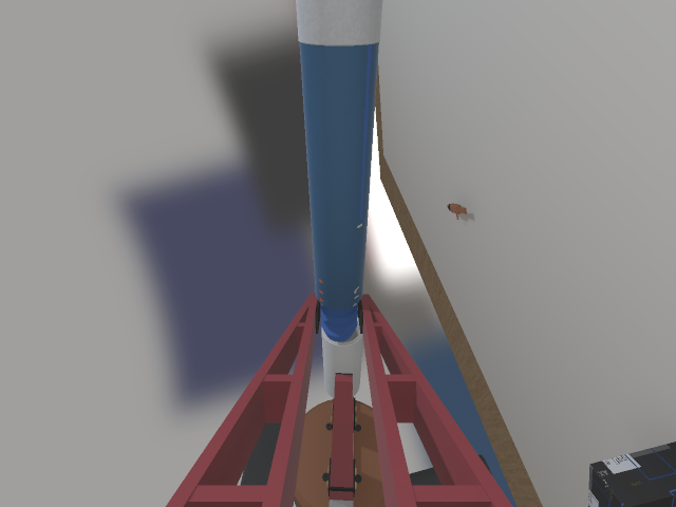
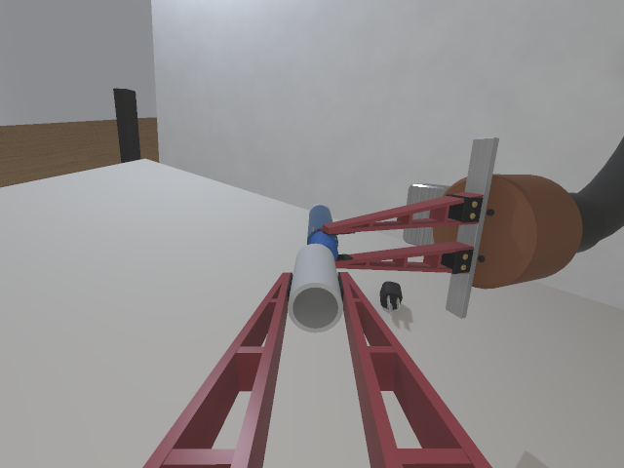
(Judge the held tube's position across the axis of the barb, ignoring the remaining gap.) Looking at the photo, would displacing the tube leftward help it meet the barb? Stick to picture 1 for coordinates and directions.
Yes
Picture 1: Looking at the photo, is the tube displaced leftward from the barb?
No
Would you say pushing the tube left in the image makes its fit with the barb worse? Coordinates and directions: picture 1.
No
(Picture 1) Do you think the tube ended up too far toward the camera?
No
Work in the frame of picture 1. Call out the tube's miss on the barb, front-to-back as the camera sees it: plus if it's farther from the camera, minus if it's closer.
+5 mm
